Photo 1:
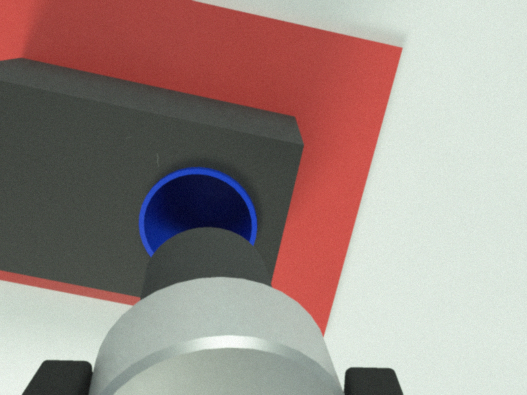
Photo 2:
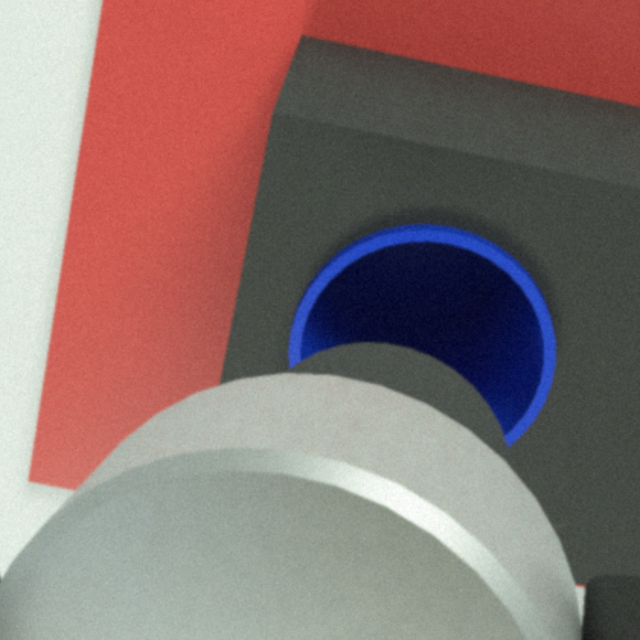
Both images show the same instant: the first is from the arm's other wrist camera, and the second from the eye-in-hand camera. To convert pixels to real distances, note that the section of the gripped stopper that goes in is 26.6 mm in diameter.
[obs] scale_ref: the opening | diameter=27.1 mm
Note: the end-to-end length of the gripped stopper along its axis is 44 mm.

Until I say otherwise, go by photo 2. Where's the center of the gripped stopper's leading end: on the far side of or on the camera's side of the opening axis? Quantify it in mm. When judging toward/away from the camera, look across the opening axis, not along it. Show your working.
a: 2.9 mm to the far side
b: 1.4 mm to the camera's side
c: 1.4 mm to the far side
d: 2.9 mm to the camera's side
Photo 2: tip at [374, 475], opening at [422, 356]
Photo 1: tip at [205, 281], opening at [197, 226]
Let g be the gap along the axis, d the offset away from photo 2's camera, and s the offset to the right in photo 2
s ≈ -4.8 mm
In photo 2 it looks 10.5 mm out along the axis: 0.4 g + 0.91 d + 0.04 s = 10.5
In photo 1 it looks 10.3 mm out along the axis: 0.35 g - 0.89 d + 0.3 s = 10.3
Solving: g = 29.9 mm, d = -1.4 mm
Answer: b
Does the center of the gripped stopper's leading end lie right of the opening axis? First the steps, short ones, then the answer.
Tip at [374, 475], opening at [422, 356]
Gap along the axis ≈ 29.9 mm
Pushed straight in, it lands at [379, 344]
Its miss has a component of 43.0 px left
Scale that way ≈ 9.02 px/mm
Offset = 43.0 / 9.02 = 4.8 mm
Answer: No
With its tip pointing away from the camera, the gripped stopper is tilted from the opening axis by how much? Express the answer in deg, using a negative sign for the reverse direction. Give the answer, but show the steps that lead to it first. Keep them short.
If it were straight, the gripped stopper would be seen about 29° from end-on
It's seen about 23° from end-on
Its tail end leans 29 - 23 = 6° towards the camera, so its tip points away from the camera
Answer: 6
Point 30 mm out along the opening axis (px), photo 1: [182, 275]
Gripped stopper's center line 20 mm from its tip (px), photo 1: [211, 342]
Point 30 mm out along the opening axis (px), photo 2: [427, 491]
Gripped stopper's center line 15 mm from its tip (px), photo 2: [346, 546]
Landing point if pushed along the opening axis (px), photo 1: [217, 232]
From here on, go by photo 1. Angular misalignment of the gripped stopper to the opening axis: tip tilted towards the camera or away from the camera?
Towards
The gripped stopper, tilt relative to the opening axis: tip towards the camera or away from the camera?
Towards
